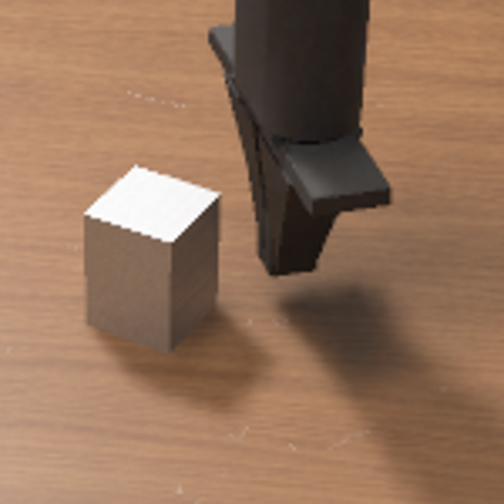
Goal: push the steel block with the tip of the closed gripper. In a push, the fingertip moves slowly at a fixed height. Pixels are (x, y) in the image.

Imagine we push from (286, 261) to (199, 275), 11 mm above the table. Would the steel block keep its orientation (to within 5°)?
Yes
